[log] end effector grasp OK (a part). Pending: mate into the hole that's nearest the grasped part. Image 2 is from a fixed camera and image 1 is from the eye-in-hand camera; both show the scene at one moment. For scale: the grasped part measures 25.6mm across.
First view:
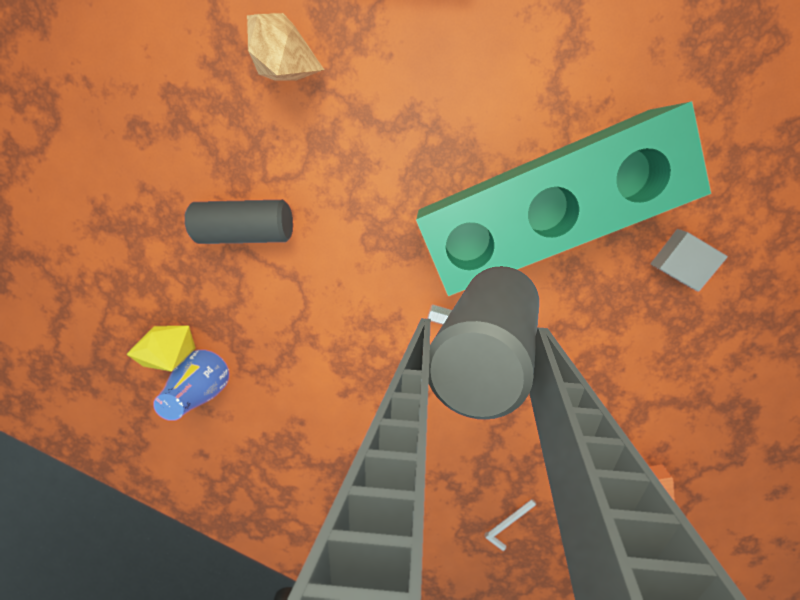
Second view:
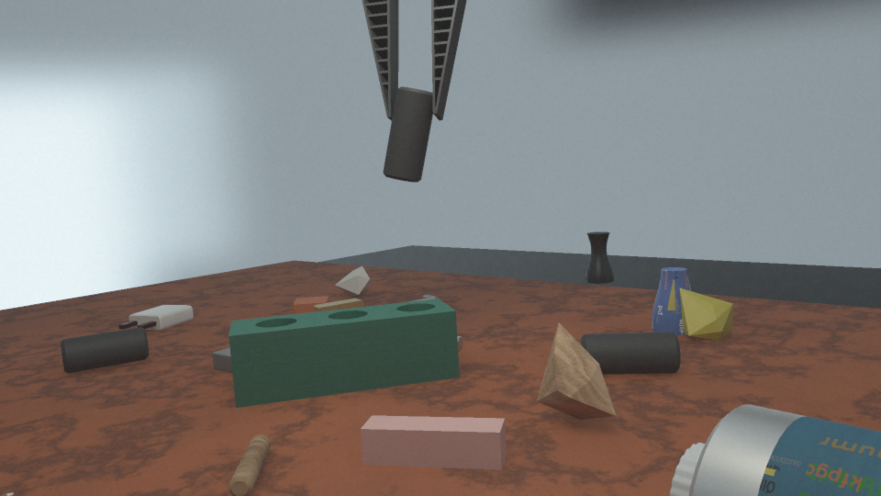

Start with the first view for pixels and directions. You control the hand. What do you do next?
Tilt the part's tail end 14.0° right, pivoting on its tip. Move the part 4.5 mm left and 1.4 mm up in the image. Then slide it straight in.
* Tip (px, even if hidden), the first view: (501, 300)
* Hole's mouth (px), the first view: (469, 246)
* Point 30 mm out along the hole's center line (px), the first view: (474, 259)
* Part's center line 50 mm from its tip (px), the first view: (480, 360)
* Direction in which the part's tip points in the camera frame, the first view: [0.29, -0.32, 0.90]
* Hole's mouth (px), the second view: (416, 307)
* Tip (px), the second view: (401, 179)
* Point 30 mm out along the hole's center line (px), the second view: (413, 263)
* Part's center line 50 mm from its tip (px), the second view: (415, 102)
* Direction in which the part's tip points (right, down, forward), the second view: [-0.18, 0.97, 0.16]
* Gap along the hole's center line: 85.6 mm
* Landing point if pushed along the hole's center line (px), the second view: (409, 307)
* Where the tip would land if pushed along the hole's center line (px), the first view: (478, 249)
